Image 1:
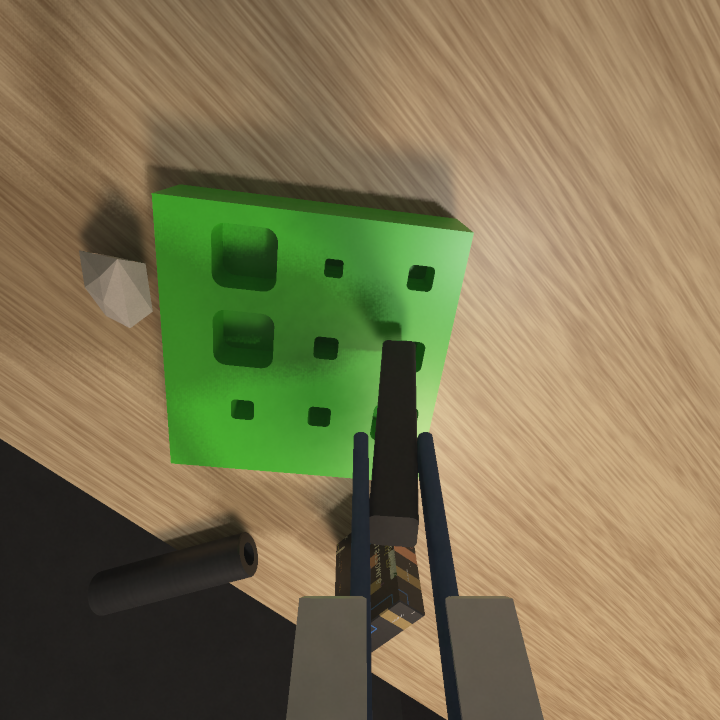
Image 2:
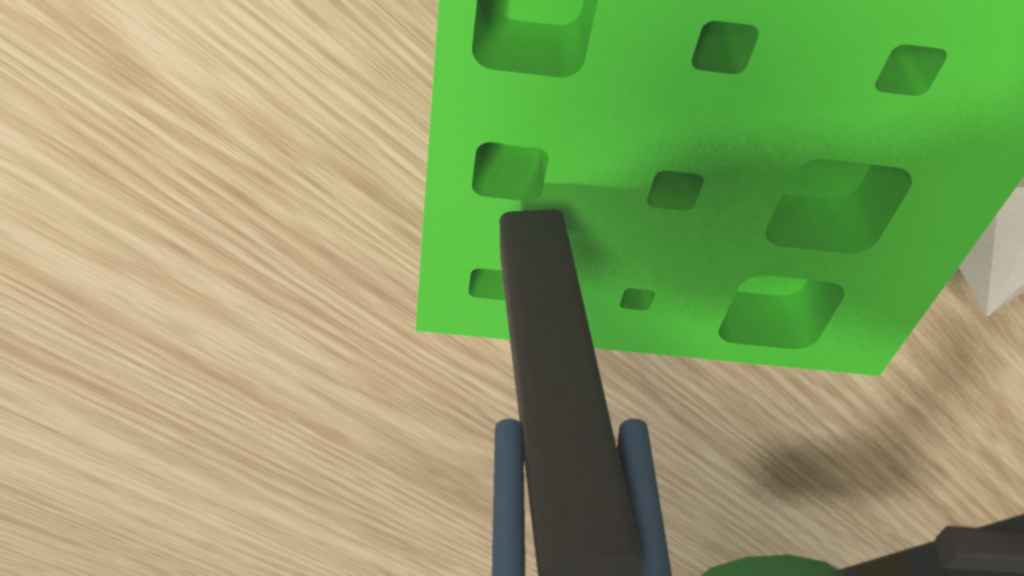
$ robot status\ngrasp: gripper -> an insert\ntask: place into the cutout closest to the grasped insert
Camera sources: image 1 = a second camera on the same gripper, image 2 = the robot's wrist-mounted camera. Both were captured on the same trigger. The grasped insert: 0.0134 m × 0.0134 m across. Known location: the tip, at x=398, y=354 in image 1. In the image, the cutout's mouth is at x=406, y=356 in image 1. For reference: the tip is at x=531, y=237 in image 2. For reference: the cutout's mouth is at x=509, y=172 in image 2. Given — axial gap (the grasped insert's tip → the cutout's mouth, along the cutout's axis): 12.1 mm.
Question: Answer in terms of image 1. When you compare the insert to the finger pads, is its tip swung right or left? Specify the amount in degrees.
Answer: 5 degrees right

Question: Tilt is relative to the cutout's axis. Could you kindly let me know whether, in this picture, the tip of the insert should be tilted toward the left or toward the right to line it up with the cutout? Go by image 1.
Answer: The tip should be tilted toward the left.

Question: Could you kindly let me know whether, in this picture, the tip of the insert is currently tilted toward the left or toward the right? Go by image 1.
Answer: The tip is tilted toward the right.

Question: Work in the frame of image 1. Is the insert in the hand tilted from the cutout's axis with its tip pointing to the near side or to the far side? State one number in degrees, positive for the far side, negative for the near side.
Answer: -8

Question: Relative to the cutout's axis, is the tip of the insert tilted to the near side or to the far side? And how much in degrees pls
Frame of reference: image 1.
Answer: 8 degrees to the near side

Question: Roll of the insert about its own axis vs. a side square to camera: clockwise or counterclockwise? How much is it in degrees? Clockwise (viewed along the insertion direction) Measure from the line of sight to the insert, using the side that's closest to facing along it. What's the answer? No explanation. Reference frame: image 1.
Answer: 1 degree clockwise

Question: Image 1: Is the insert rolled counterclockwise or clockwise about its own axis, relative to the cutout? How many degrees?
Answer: 7 degrees counterclockwise

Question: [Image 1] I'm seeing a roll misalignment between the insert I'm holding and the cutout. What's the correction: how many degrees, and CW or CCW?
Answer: 7° CW

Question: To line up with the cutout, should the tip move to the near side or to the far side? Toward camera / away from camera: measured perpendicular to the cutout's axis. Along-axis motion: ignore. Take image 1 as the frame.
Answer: Far side

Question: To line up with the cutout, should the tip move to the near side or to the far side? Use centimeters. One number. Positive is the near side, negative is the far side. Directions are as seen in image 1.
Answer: -0.81

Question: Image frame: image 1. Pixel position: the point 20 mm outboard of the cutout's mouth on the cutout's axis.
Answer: x=411, y=378

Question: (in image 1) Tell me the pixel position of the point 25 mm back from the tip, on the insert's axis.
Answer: x=397, y=393

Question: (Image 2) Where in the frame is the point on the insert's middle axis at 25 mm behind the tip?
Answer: x=544, y=313

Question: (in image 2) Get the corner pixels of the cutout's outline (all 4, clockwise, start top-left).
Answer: x=477, y=140, x=550, y=148, x=539, y=202, x=470, y=195

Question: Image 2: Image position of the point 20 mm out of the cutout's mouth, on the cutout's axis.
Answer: x=506, y=239

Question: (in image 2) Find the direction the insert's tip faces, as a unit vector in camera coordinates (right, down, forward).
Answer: [-0.08, -0.61, 0.79]

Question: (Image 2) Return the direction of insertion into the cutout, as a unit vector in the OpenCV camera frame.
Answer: [0.03, -0.74, 0.67]

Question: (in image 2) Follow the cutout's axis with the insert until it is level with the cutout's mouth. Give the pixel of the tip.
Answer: x=532, y=197

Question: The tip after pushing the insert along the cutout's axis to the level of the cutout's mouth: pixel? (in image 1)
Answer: x=395, y=342

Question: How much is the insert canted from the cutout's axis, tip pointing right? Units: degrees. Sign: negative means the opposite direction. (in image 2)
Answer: -6
